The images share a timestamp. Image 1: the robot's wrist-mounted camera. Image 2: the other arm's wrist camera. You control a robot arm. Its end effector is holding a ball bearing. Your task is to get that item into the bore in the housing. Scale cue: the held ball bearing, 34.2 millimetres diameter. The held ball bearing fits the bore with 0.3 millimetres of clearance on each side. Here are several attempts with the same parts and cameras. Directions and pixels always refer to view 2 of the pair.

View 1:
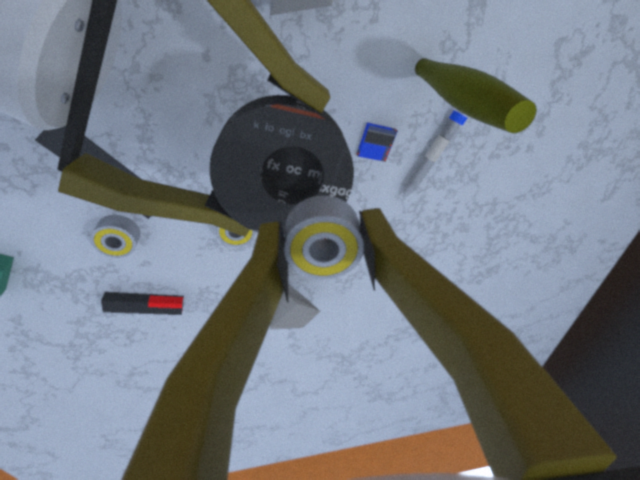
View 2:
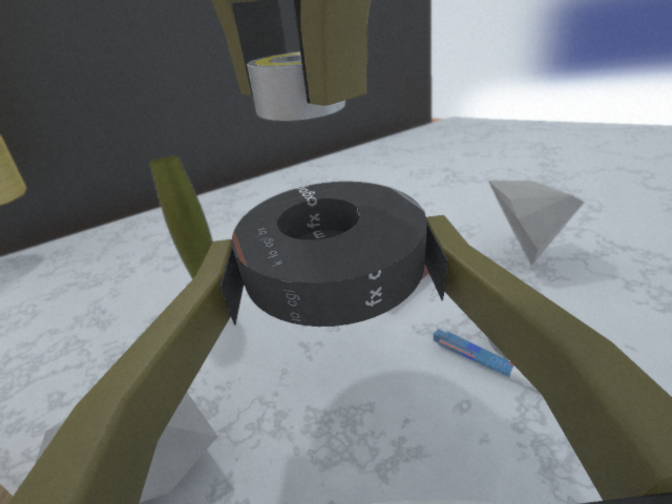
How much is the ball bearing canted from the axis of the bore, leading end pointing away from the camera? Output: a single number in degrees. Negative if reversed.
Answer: 2

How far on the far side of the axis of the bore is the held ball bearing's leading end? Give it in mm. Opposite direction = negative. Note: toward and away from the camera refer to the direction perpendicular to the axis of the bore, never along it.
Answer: 15

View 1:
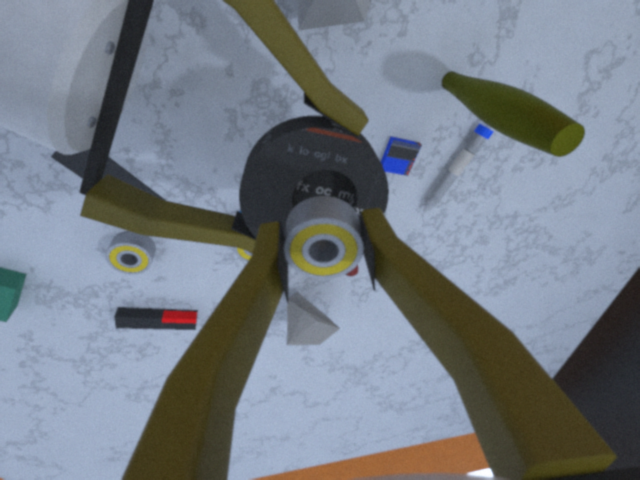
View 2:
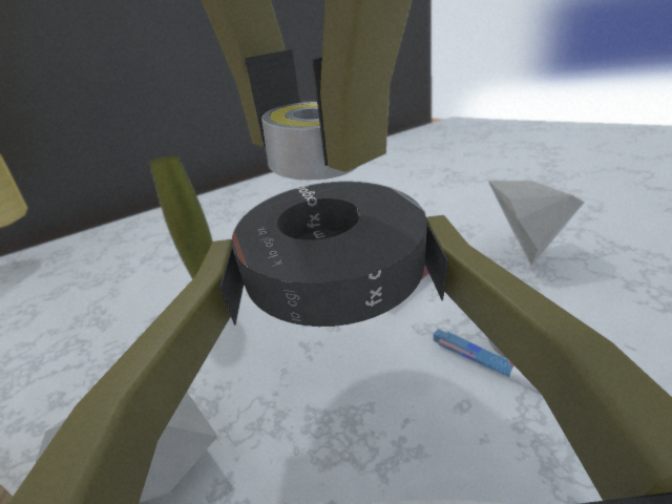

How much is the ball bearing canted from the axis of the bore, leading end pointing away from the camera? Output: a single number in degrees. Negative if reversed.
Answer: 2

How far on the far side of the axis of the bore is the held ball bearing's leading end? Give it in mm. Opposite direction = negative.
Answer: -3

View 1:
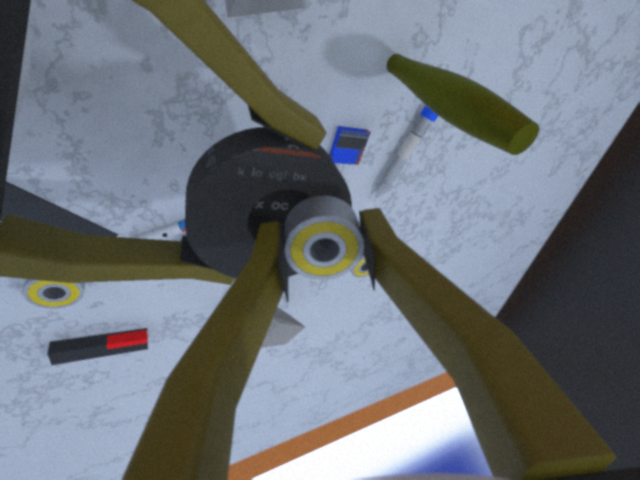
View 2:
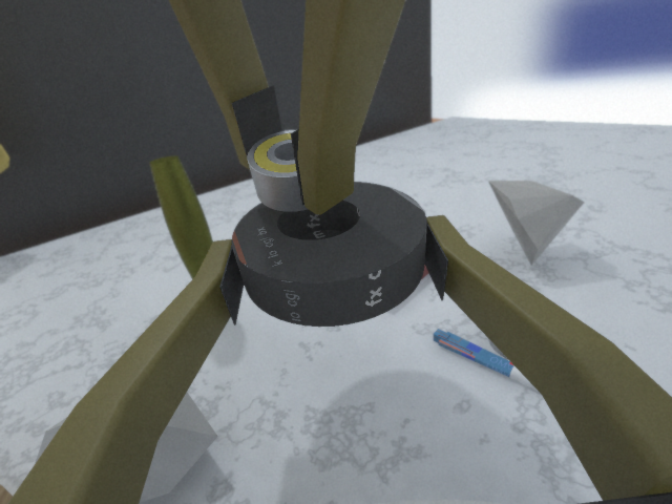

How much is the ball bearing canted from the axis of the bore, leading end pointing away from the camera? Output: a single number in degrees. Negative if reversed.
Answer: 13

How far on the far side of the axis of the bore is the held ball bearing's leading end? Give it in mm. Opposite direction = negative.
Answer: 14
